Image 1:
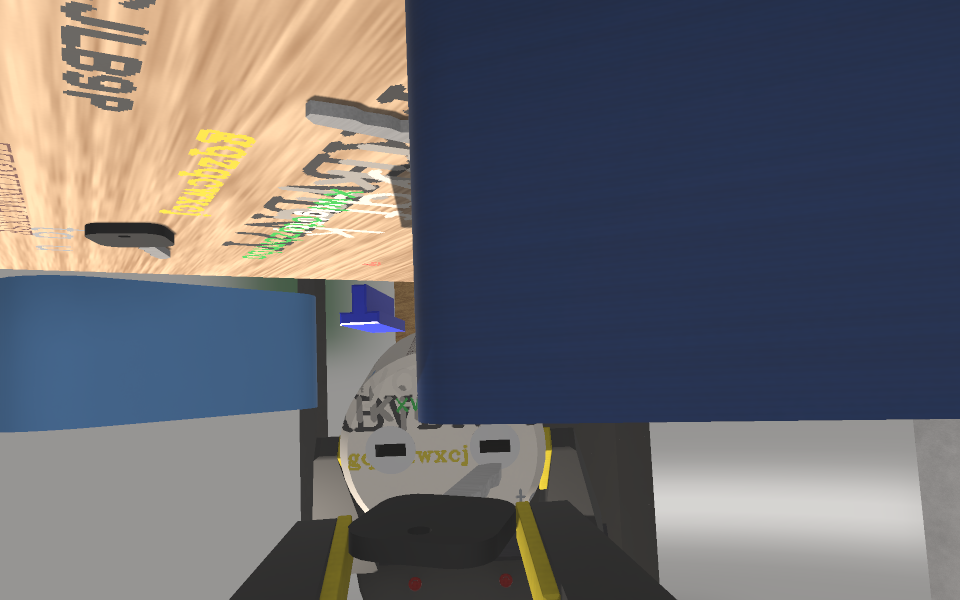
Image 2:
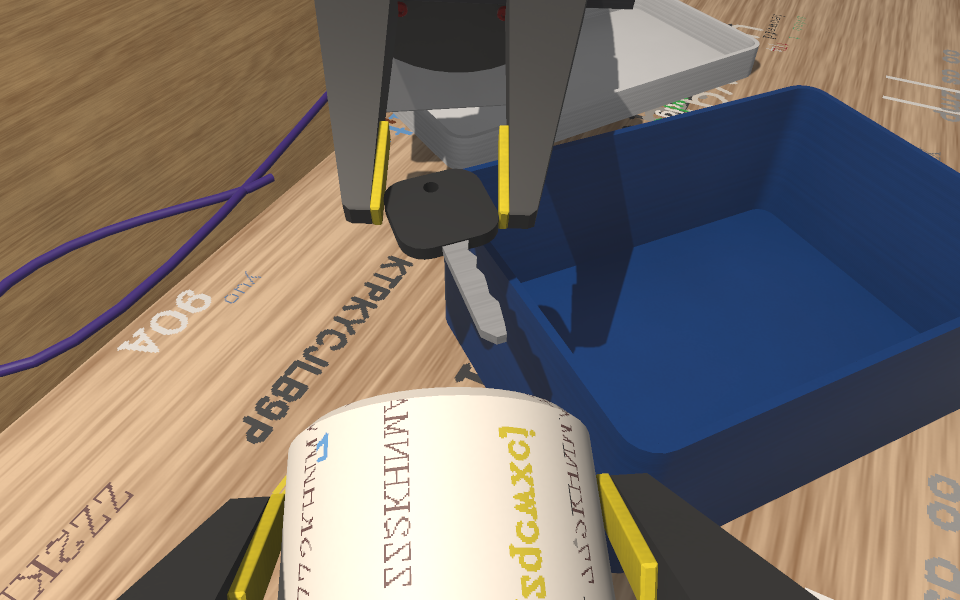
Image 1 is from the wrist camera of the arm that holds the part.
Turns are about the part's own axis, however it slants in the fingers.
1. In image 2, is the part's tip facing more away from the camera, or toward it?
toward

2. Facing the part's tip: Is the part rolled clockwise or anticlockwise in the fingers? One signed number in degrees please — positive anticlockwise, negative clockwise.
2

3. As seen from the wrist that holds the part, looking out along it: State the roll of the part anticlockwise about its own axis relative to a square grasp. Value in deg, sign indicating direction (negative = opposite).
-2

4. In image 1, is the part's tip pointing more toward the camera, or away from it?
away
